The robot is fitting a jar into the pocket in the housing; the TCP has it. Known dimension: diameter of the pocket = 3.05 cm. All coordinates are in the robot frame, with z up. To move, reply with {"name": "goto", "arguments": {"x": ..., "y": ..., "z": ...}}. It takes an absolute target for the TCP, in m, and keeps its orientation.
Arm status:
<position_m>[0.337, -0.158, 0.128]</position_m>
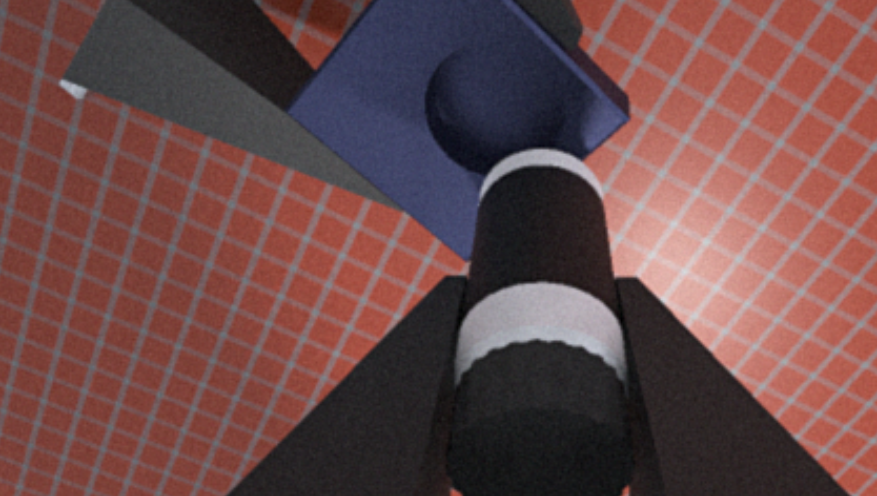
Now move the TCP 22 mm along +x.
{"name": "goto", "arguments": {"x": 0.359, "y": -0.158, "z": 0.128}}
